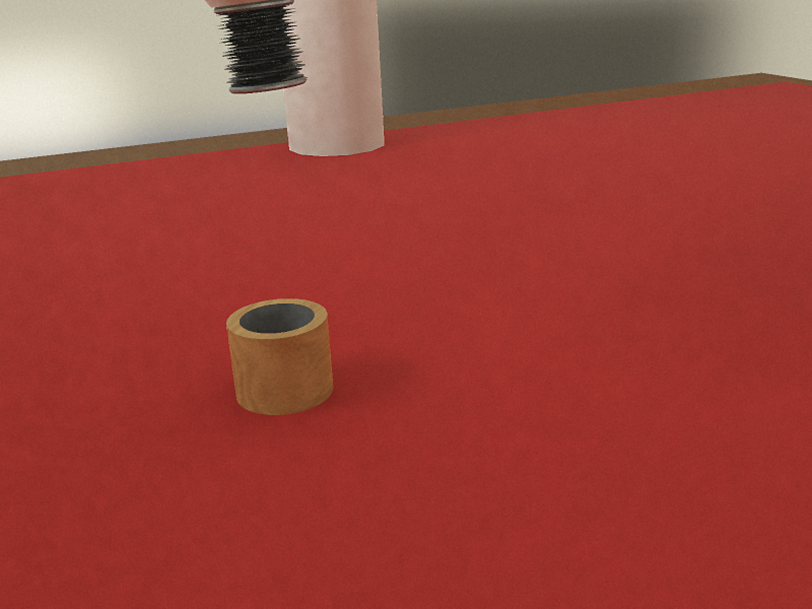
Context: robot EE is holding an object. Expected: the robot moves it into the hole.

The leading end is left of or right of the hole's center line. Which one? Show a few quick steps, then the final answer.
Leading end at (268, 87), hole at (277, 317)
Gap along the axis ≈ 79.9 mm
Pushed straight in, it lands at (291, 315)
Its miss has a component of 14.8 px right
Scale that way ≈ 2.84 px/mm
Offset = 14.8 / 2.84 = 5.2 mm
Final answer: Right

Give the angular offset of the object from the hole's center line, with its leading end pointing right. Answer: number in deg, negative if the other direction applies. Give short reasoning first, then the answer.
Leading end at (268, 87)
20 mm back along its center line: (257, 22)
If it were straight, that would be at (261, 22)
The difference has a component of 4.9 px left
At about 3.24 px/mm, that's 4.9 / 3.24 = 1.5 mm
Its top leans asin(1.5 / 20) = 4° that way, so its leading end points right
Final answer: 4

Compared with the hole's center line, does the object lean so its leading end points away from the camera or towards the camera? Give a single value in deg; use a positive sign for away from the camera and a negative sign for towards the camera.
-3

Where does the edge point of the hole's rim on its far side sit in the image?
(275, 303)

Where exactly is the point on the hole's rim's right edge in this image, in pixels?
(314, 313)

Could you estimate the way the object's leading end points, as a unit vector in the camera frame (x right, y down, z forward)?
[0.12, 0.93, 0.35]

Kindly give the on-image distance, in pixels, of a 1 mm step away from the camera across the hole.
1.1

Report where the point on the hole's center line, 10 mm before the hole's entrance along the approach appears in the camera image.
(274, 291)
